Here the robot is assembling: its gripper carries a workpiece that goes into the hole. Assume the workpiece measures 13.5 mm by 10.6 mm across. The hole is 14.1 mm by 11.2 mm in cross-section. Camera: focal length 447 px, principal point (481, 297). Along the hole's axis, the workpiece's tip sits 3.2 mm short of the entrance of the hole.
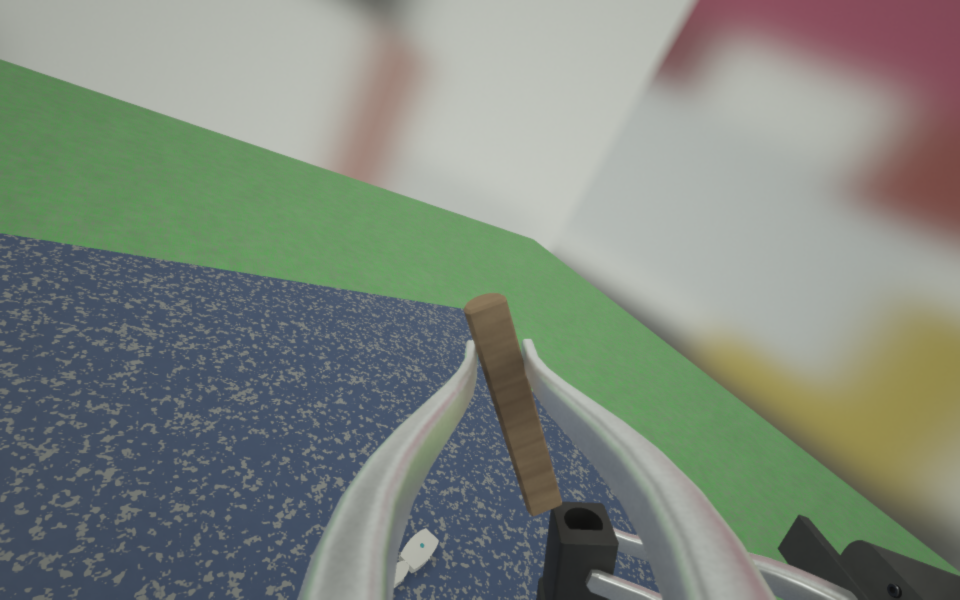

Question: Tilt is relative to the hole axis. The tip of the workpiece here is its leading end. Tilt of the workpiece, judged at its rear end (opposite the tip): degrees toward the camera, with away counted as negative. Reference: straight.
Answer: 11°

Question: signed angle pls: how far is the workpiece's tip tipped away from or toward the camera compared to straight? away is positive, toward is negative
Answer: +11°

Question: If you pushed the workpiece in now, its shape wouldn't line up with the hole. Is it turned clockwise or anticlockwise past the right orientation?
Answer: It's turned anticlockwise past it.

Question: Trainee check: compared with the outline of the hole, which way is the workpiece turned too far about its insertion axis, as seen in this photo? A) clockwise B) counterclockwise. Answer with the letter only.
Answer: B

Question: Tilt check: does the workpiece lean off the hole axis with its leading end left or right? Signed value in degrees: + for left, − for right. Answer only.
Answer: -16

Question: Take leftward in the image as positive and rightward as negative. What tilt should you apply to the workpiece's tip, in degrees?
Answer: 16°

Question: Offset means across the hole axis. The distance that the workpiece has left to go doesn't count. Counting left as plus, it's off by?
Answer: 14.7 mm

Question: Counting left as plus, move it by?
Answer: -14.7 mm

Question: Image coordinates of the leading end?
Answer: (544, 504)

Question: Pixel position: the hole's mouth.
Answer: (583, 521)

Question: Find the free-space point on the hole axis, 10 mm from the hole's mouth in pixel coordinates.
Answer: (586, 498)

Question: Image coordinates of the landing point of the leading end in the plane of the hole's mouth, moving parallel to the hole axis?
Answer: (543, 512)

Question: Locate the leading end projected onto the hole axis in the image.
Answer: (584, 513)

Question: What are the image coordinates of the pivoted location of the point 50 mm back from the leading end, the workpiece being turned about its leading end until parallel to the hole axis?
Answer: (558, 382)
